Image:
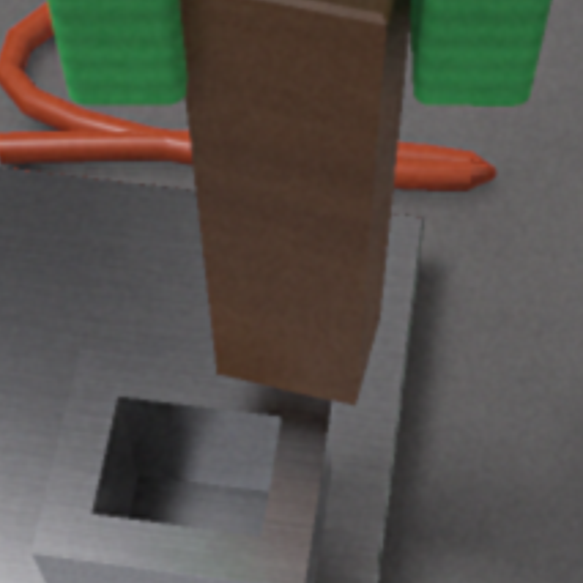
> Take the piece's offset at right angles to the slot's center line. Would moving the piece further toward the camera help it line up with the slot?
Yes
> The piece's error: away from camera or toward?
Away from the camera.
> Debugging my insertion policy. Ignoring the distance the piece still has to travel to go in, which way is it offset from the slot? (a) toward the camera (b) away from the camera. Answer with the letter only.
b
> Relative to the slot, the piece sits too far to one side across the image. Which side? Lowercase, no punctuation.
right
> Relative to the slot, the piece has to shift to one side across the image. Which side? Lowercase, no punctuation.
left
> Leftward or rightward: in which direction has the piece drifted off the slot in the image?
Rightward
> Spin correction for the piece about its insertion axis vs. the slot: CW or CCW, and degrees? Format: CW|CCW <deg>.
CCW 6
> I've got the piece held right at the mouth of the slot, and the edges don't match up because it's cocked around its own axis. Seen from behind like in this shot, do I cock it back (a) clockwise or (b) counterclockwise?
b
